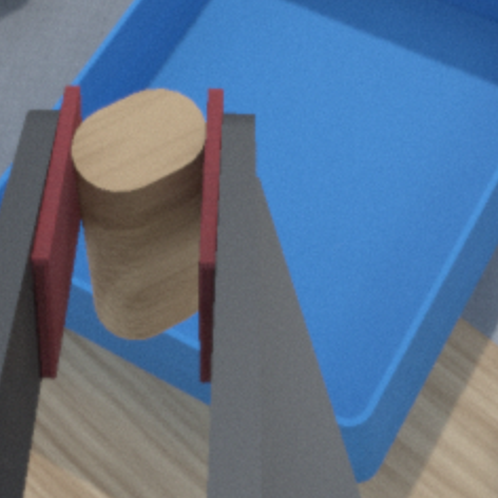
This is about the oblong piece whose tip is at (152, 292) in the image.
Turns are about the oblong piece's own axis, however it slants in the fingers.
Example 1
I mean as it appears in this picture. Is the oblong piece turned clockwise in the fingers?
No
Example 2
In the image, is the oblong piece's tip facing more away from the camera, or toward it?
Away
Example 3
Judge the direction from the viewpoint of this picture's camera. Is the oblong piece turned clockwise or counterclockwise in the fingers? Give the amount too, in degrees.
Counterclockwise, 31°
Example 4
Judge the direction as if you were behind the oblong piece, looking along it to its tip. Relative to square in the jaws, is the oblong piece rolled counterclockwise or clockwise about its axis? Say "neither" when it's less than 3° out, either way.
Counterclockwise
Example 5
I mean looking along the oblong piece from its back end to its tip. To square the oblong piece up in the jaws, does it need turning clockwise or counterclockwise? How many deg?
Clockwise, 31°
